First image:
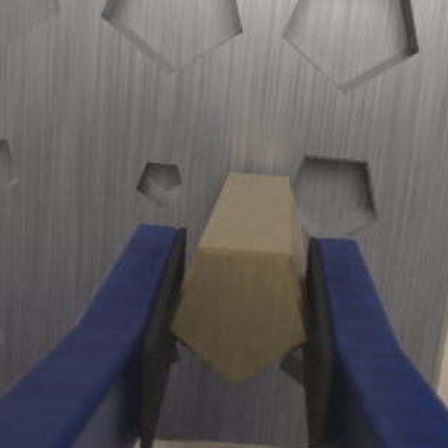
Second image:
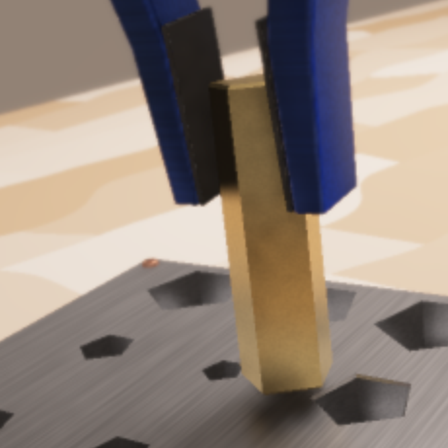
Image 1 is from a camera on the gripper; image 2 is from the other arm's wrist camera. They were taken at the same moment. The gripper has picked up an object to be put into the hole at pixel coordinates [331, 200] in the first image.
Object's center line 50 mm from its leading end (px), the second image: [259, 94]
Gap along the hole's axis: 3.3 mm
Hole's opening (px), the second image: [363, 398]
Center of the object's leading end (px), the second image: [289, 376]

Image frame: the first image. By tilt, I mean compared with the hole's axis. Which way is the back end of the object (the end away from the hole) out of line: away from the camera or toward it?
Toward it

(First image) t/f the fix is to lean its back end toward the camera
false
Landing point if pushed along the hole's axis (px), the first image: [256, 208]
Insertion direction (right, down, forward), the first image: [-0.05, -0.25, 0.97]

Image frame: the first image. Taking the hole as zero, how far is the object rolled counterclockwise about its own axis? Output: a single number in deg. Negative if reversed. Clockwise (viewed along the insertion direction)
1

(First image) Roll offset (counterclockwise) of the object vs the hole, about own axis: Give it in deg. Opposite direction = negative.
1
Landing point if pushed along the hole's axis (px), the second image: [291, 393]

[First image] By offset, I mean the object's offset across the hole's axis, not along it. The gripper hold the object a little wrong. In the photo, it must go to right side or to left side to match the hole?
Right side

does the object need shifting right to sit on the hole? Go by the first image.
yes
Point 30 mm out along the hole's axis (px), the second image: [348, 236]
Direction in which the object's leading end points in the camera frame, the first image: [-0.03, -0.18, 0.98]
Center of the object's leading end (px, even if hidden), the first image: [256, 213]
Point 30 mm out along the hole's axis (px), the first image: [348, 255]
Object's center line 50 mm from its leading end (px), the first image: [240, 306]

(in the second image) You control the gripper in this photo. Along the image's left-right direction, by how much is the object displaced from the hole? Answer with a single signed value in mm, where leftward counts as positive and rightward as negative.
+12.6 mm

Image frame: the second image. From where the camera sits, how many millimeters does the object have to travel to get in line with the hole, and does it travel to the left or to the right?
12.6 mm, to the right
